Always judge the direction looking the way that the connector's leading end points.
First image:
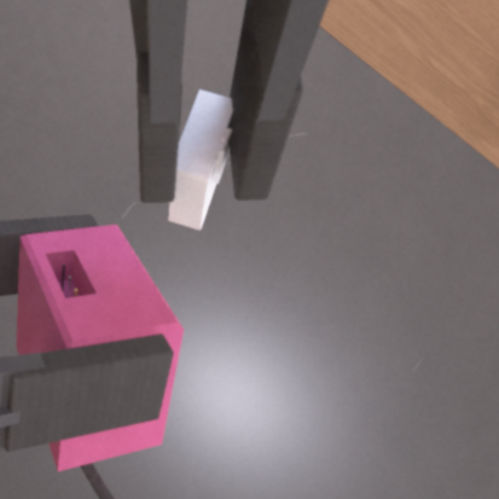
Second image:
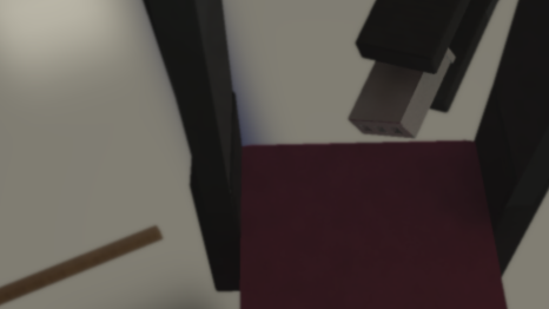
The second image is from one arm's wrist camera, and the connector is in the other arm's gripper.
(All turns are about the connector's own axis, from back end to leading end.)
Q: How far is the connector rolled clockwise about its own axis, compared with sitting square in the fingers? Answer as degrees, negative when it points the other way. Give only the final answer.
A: 21
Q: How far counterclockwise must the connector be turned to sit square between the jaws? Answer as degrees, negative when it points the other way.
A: 21
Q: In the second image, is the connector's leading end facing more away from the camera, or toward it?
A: toward
